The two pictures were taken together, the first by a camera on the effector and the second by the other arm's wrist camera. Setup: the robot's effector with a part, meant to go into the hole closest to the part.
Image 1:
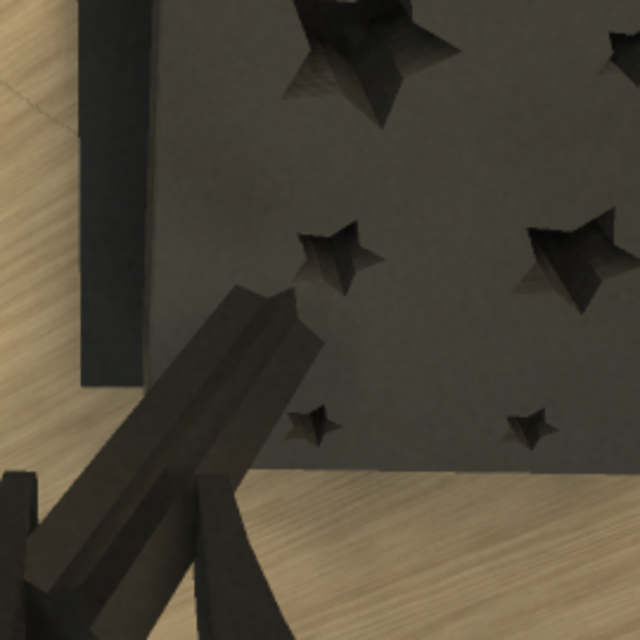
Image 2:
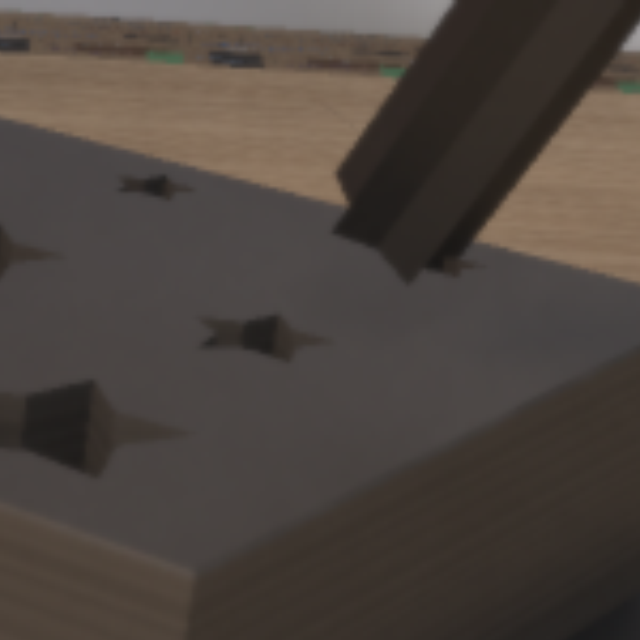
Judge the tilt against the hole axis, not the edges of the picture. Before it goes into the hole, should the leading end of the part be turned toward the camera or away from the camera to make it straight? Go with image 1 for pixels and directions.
toward
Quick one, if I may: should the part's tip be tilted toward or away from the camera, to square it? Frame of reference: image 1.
Toward
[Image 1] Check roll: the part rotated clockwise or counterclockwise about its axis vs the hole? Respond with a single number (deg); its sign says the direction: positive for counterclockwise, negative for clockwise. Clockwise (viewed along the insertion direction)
0
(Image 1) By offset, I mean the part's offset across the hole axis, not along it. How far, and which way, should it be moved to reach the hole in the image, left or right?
11.6 mm right
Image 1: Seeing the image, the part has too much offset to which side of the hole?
The left
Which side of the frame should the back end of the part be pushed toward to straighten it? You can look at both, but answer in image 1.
Right
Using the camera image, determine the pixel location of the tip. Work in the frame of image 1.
[273, 324]
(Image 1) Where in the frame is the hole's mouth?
[335, 258]
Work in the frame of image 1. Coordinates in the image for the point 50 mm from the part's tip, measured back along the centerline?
[103, 566]
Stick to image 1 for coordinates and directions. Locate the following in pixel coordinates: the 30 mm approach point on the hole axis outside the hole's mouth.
[377, 400]
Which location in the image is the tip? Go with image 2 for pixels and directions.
[389, 227]
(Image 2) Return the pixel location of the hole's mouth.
[259, 336]
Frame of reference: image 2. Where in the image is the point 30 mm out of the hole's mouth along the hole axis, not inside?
[306, 37]
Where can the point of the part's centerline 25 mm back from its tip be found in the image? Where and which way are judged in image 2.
[535, 28]
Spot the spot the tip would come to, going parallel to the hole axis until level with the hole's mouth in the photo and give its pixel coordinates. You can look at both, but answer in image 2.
[365, 360]
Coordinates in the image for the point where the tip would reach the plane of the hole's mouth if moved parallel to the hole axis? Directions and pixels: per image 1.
[262, 266]
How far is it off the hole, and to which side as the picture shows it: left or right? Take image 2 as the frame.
11.1 mm to the right
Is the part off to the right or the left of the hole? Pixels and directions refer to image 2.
It's off to the right.
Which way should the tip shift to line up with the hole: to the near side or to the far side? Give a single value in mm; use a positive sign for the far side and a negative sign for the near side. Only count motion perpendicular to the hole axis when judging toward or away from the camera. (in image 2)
3.9
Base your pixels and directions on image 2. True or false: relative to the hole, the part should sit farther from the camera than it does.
True
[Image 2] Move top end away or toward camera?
away
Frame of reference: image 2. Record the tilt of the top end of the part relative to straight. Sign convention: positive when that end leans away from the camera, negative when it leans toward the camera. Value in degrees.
-20°
